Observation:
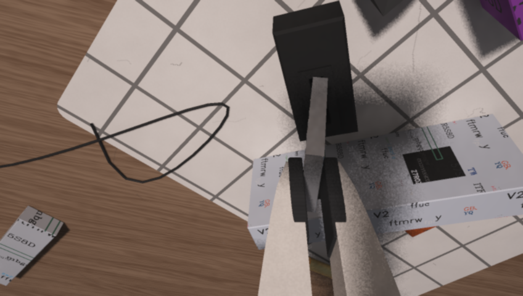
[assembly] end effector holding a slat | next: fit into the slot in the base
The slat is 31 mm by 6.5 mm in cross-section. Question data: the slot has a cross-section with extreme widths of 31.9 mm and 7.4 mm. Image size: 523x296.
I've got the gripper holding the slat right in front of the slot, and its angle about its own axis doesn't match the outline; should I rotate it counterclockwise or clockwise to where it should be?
Rotate it 15° counterclockwise.

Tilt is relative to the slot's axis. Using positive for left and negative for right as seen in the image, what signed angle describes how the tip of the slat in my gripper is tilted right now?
-7°

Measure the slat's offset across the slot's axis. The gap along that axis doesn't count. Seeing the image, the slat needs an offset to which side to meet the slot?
The right

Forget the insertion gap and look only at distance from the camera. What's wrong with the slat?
Too close to the camera.

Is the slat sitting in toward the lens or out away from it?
in

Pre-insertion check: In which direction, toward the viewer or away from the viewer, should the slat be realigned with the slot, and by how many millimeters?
Away from the viewer, 17 mm
